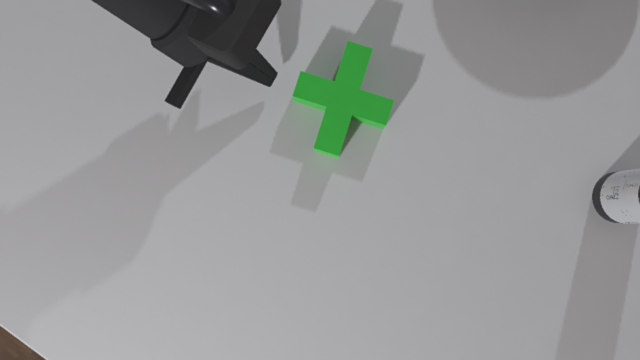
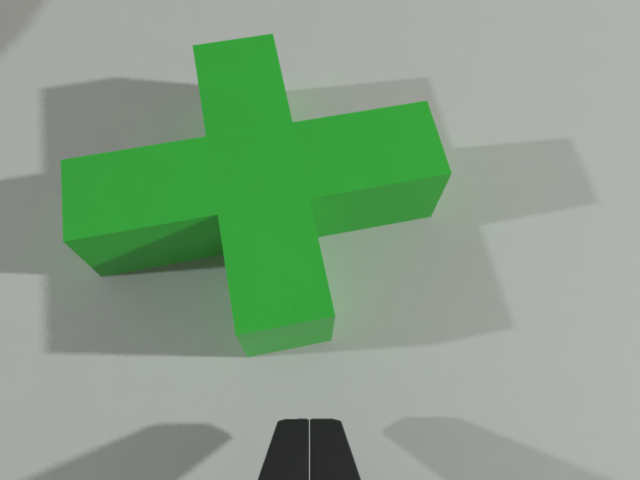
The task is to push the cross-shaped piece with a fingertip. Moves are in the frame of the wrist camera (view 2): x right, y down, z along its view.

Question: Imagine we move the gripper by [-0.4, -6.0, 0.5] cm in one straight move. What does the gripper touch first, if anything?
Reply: The cross-shaped piece

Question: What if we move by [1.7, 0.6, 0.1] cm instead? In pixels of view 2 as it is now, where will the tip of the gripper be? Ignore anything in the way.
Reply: [389, 452]
